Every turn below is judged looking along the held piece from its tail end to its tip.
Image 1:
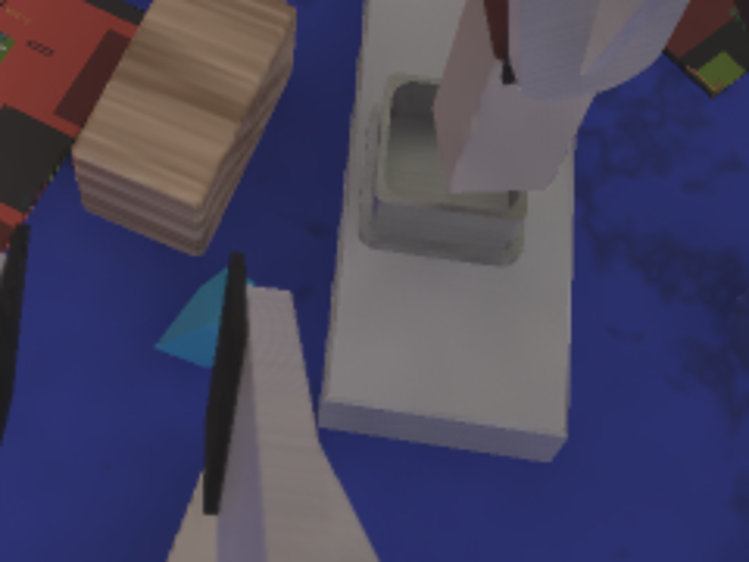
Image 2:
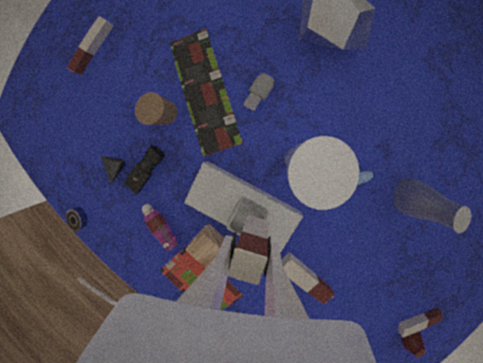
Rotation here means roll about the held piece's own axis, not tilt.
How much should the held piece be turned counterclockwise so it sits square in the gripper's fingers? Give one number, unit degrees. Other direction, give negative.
+10
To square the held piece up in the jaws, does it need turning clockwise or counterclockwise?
Counterclockwise
